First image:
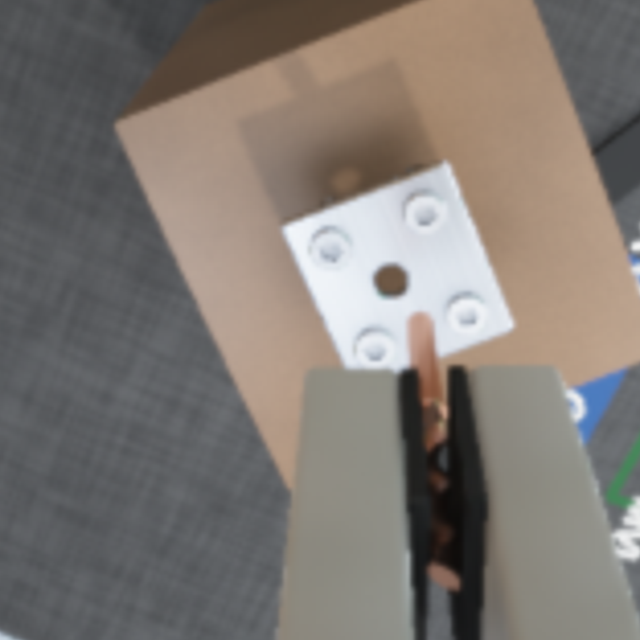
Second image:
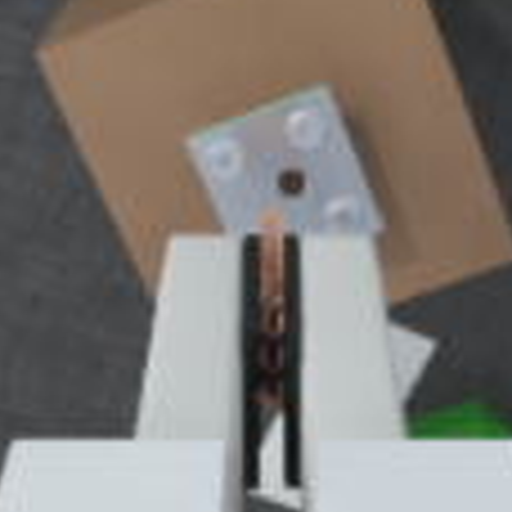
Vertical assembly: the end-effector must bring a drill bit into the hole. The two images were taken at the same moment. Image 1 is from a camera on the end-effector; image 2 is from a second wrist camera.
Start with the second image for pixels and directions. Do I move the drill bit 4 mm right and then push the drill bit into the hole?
Yes. It's already straight, so go ahead.
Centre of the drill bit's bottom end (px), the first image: (419, 323)
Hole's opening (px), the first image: (390, 281)
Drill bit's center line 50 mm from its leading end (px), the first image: (438, 520)
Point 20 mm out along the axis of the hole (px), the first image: (393, 337)
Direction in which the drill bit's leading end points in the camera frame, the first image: [-0.01, -0.20, 0.98]
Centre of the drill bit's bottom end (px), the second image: (271, 215)
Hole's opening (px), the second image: (292, 184)
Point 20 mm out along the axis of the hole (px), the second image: (294, 229)
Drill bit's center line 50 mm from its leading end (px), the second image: (270, 363)
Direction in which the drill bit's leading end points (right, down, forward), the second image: [0.00, -0.44, 0.90]
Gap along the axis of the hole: 15 mm
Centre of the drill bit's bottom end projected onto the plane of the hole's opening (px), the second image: (271, 183)
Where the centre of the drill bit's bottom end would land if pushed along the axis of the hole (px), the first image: (415, 282)
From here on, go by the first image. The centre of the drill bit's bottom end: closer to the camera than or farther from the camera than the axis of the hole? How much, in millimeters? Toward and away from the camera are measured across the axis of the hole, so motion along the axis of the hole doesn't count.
Farther, 1 mm
